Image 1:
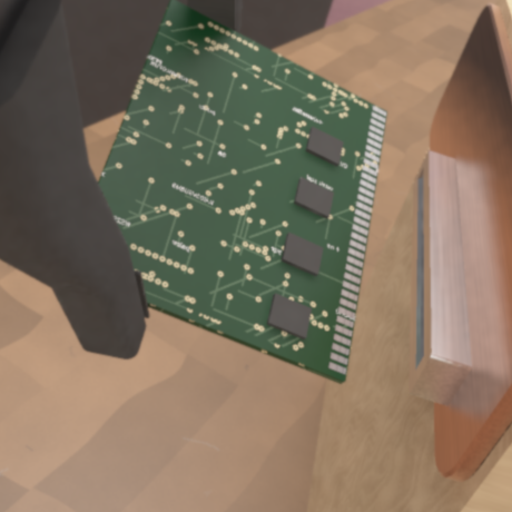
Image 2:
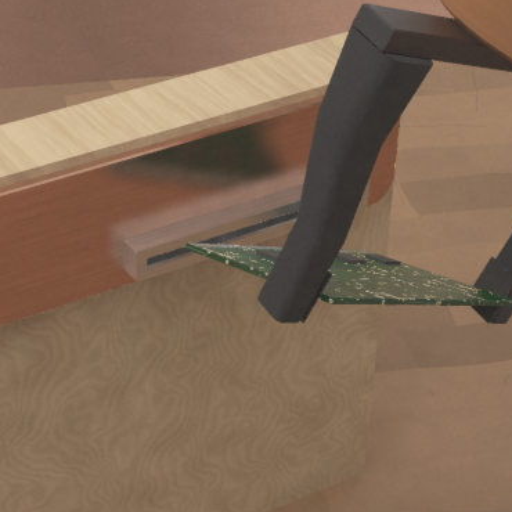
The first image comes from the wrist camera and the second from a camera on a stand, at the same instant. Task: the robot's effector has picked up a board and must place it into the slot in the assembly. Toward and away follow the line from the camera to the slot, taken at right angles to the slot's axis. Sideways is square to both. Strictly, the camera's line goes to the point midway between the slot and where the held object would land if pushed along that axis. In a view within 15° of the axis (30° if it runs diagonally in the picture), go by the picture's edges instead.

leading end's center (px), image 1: (367, 233)
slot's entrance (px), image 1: (420, 250)
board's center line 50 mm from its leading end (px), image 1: (145, 129)
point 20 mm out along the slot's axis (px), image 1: (329, 220)
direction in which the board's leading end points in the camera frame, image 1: [0.89, 0.37, 0.27]
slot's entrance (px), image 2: (256, 228)
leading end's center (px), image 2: (279, 249)
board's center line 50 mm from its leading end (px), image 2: (415, 297)
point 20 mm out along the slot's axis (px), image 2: (296, 264)
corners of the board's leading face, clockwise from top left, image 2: (189, 242), (363, 250), (362, 255), (188, 248)
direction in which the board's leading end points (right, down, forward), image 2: [-0.60, -0.22, 0.77]
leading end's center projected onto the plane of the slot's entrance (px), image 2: (256, 229)
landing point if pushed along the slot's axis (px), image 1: (420, 251)

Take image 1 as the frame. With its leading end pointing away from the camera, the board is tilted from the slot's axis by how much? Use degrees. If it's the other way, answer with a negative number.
+15

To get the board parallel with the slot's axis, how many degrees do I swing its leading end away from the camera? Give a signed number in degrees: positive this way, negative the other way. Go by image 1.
-15

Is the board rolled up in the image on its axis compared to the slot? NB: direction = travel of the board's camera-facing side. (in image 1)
no

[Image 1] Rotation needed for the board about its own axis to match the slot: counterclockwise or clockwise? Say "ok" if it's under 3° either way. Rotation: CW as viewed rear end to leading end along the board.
counterclockwise

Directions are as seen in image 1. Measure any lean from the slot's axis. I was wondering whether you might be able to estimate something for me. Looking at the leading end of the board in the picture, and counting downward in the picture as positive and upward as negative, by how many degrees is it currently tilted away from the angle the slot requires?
+6°

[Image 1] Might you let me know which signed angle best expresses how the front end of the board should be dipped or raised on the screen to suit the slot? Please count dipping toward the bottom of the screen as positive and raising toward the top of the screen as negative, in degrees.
-6°
